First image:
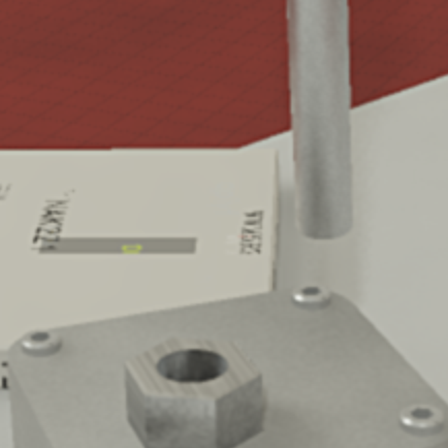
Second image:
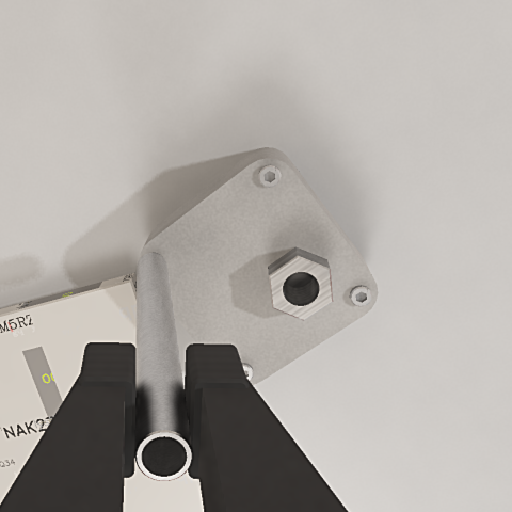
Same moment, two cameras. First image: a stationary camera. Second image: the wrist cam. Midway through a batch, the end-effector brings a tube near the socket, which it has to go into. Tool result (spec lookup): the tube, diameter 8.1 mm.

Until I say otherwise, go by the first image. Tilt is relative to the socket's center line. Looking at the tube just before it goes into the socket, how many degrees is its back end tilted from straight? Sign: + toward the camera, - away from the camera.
+8°

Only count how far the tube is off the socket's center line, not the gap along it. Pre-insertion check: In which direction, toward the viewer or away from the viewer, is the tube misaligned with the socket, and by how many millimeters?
Away from the viewer, 34.8 mm

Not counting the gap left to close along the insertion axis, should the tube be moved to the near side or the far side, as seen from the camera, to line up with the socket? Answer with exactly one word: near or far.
near

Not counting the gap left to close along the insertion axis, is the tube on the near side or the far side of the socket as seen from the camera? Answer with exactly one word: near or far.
far

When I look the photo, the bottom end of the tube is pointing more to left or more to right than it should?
right

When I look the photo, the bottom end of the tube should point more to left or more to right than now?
left

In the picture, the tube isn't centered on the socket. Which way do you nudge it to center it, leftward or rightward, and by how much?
Leftward, 18.4 mm

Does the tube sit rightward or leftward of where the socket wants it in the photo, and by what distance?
Rightward, 18.4 mm
